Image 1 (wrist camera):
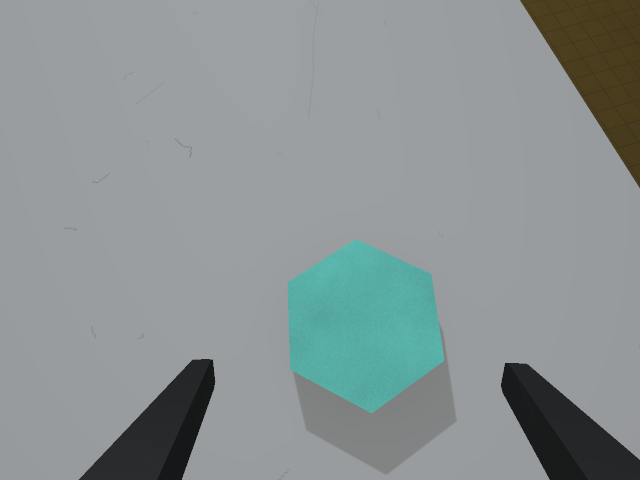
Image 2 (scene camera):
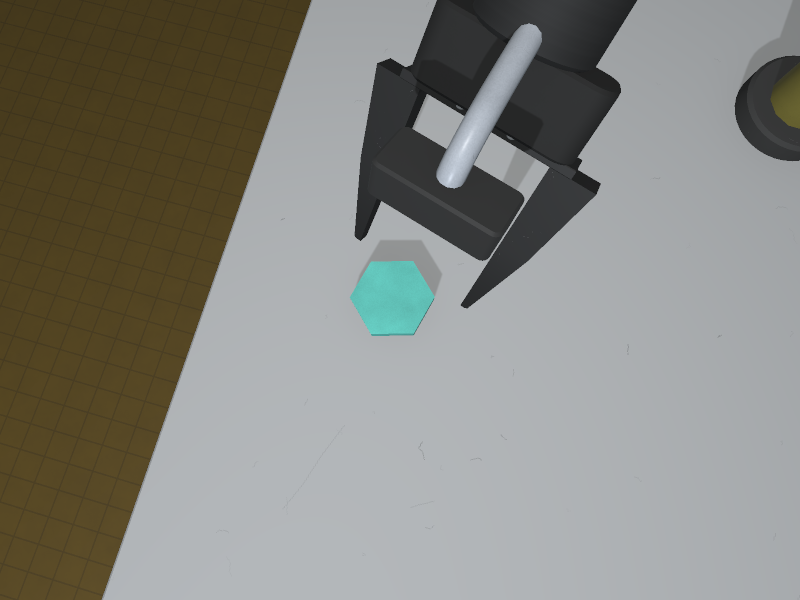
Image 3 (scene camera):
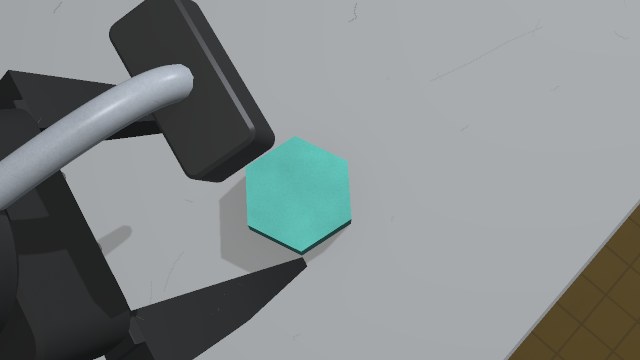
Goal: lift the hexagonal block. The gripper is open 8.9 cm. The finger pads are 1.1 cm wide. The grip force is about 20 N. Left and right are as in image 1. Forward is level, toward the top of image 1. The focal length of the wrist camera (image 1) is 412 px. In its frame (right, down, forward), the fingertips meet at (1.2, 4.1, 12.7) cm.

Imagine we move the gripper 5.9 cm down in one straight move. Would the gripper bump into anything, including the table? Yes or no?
Yes

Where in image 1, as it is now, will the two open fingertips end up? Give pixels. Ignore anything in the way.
(247, 375) and (448, 377)

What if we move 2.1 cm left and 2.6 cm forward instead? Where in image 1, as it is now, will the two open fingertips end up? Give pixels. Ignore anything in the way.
(159, 288) and (428, 291)

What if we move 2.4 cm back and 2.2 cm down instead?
(224, 446) and (487, 450)

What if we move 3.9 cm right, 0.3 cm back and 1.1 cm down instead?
(338, 382) and (609, 385)
